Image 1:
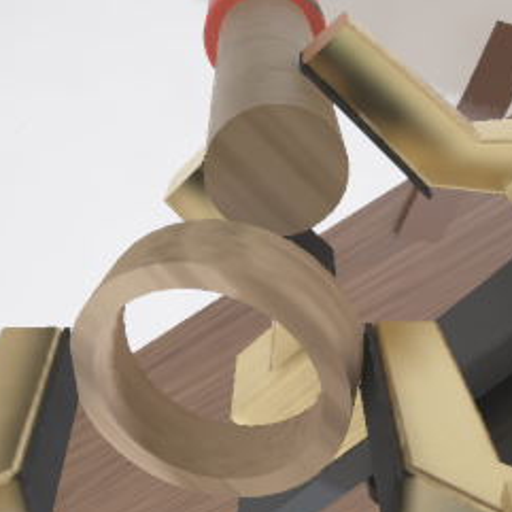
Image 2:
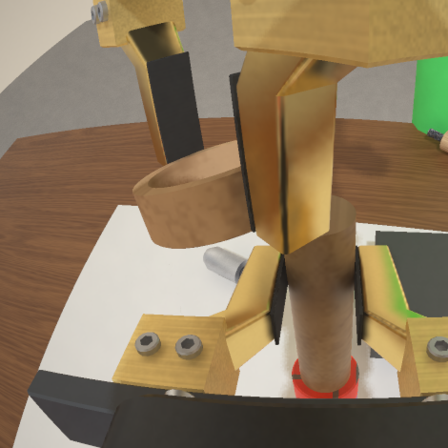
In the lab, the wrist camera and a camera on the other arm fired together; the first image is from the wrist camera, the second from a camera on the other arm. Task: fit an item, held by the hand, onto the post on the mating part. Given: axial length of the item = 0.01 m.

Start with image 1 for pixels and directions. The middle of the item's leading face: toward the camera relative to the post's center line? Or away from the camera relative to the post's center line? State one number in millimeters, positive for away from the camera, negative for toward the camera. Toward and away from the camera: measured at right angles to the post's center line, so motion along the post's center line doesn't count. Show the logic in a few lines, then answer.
Image 1: leading end at (228, 340), post at (276, 172)
Image 2: leading end at (227, 207), post at (318, 213)
Let g be the gap along the axis, d the offset away from image 1's camera, and s the offset to the right in image 1
s ≈ -5.7 mm
In image 1 it looks 18.7 mm out along the axis: 0.4 g + 0.91 d + 0.07 s = 18.7
In image 2 it looks 2.0 mm out along the axis: 0.84 g - 0.36 d - 0.41 s = 2.0
Solving: g = 7.2 mm, d = 17.8 mm
Final answer: 17.8
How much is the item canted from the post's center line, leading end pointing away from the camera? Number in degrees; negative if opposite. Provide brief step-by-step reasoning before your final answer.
Leading end at (228, 340)
10 mm back along its center line: (203, 393)
If it were straight, that would be at (226, 394)
The difference has a component of 0.5 px away from the camera
At about 7.39 px/mm, that's 0.5 / 7.39 = 0.1 mm
Its rear end leans asin(0.1 / 10) = 1° that way, so its leading end points toward the camera
Final answer: -1
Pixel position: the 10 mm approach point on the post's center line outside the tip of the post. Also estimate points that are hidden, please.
(279, 211)
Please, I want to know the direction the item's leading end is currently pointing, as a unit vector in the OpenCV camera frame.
[0.23, -0.57, 0.79]
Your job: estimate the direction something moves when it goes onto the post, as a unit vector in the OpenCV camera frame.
[-0.01, -0.58, 0.81]
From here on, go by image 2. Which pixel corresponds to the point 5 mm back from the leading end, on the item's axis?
(220, 183)
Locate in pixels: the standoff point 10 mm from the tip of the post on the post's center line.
(316, 171)
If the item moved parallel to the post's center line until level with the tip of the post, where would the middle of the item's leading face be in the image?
(233, 237)
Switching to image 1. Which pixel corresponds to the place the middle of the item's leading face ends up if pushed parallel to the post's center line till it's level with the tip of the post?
(229, 306)
